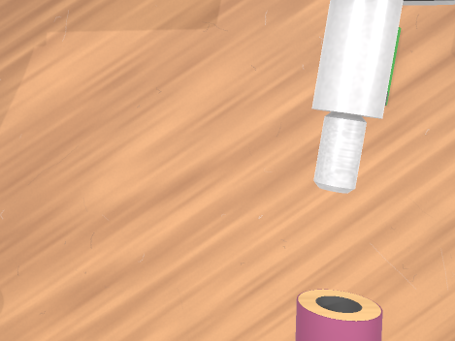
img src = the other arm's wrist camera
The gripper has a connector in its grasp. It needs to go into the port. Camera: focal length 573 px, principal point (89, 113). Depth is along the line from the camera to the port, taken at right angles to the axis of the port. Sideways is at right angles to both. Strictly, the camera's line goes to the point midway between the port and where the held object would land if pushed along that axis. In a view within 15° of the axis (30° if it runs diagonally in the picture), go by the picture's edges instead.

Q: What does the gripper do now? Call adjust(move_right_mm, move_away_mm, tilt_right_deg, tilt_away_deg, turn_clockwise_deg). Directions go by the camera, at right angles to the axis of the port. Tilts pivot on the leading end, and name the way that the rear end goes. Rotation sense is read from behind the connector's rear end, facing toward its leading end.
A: adjust(1.2, -0.6, -7, -5, 0)

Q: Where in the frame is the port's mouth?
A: (338, 304)

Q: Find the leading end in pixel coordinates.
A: (333, 190)

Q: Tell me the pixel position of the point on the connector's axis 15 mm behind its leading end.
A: (351, 85)

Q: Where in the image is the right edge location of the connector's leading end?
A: (347, 193)

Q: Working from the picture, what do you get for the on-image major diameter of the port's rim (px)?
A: 47

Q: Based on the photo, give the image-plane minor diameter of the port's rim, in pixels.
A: 16

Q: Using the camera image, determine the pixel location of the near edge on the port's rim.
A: (338, 312)

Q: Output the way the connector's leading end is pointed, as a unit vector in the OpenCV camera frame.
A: [-0.15, 0.99, 0.05]

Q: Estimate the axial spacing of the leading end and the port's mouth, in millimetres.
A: 16.2

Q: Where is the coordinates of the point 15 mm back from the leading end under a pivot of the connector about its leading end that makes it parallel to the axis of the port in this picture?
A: (336, 84)

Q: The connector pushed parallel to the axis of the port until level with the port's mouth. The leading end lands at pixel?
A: (329, 301)
